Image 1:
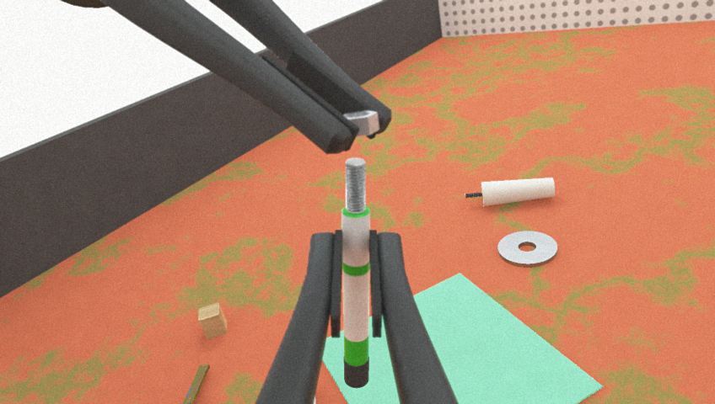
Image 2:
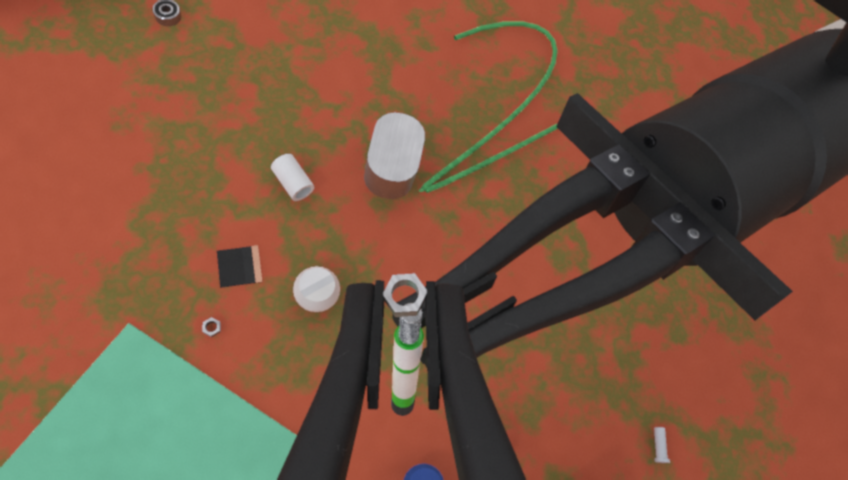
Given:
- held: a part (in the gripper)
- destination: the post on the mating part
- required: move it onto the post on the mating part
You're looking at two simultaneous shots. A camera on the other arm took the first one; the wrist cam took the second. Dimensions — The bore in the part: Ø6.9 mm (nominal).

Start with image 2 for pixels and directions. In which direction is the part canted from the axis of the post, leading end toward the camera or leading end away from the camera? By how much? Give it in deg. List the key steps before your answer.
Leading end at (405, 298)
10 mm back along its center line: (405, 286)
If it were straight, that would be at (406, 280)
The difference has a component of 6.2 px toward the camera
At about 3.69 px/mm, that's 6.2 / 3.69 = 1.7 mm
Its back end leans asin(1.7 / 10) = 10° that way, so its leading end points away from the camera
=> 10 deg away

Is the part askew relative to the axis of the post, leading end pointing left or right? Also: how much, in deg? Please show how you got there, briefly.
Leading end at (405, 298)
10 mm back along its center line: (405, 286)
If it were straight, that would be at (406, 280)
The difference has a component of 0.5 px left
At about 4.15 px/mm, that's 0.5 / 4.15 = 0.1 mm
Its back end leans asin(0.1 / 10) = 1° that way, so its leading end points right
=> 1 deg right

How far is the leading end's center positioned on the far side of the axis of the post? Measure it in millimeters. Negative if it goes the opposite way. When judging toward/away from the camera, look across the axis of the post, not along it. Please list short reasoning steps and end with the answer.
Image 2: leading end at (405, 298), post at (411, 312)
Image 1: leading end at (359, 132), post at (355, 161)
Let g be the gap along the axis, d the offset away from image 2's camera, and s the offset to the right in image 2
s ≈ -1.9 mm
In image 2 it looks 3.5 mm out along the axis: 0.42 g + 0.91 d + 0.01 s = 3.5
In image 1 it looks 8.1 mm out along the axis: 0.92 g - 0.24 d - 0.3 s = 8.1
Solving: g = 8.2 mm, d = 0.1 mm
=> +0.1
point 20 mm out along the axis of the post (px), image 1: (355, 92)
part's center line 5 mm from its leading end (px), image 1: (357, 115)
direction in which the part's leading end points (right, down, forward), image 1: [0.13, 0.93, 0.35]
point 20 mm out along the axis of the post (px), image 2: (414, 277)
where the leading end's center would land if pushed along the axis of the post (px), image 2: (404, 311)
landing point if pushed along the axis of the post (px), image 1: (359, 159)

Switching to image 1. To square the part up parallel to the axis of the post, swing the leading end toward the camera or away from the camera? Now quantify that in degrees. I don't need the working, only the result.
7 deg away

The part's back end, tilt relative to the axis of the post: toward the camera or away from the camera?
away
